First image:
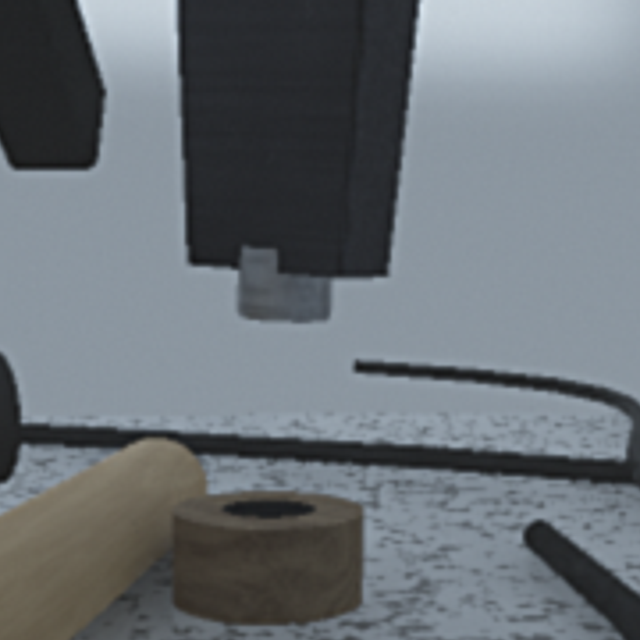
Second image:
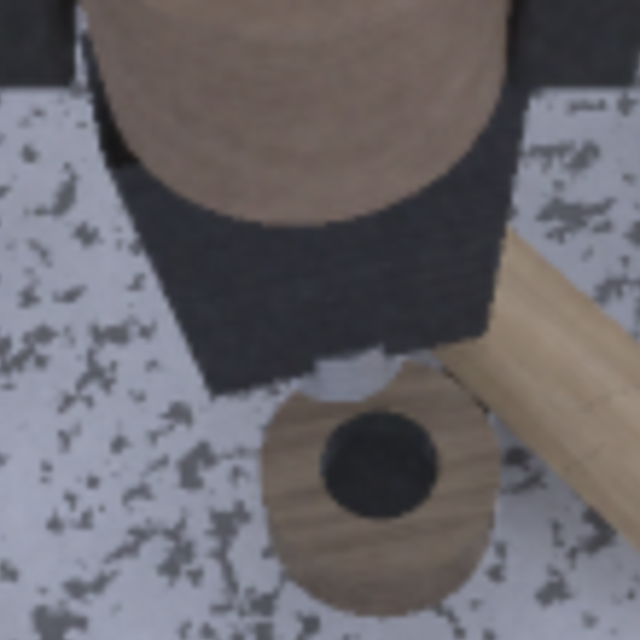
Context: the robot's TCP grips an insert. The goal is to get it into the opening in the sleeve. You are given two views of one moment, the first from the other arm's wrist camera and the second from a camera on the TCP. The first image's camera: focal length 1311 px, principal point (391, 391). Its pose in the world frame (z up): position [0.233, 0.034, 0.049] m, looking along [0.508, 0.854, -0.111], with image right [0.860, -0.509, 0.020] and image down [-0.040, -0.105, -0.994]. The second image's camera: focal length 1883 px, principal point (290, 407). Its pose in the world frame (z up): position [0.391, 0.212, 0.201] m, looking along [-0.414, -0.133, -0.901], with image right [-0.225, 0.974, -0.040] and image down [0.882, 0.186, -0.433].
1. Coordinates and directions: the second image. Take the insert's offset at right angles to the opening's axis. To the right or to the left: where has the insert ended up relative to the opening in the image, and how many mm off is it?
To the left, 3.7 mm
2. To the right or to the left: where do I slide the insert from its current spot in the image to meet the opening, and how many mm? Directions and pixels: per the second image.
To the right, 3.7 mm
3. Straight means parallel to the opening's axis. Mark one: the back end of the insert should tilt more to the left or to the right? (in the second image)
right
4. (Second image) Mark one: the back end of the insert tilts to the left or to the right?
left
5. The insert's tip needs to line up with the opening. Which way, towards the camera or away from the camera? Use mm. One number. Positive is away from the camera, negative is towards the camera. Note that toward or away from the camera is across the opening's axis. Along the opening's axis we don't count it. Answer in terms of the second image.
-0.8
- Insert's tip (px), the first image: (283, 318)
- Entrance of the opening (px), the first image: (269, 508)
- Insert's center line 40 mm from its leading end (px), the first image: (294, 8)
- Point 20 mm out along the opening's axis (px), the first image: (270, 364)
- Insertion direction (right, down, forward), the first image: [-0.02, 0.99, 0.11]
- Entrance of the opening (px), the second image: (379, 464)
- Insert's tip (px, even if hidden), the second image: (341, 347)
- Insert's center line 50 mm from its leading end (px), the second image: (301, 29)
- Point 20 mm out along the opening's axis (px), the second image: (380, 383)
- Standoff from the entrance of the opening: 26.5 mm
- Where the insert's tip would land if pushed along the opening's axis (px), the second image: (345, 459)
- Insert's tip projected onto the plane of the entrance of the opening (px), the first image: (281, 513)
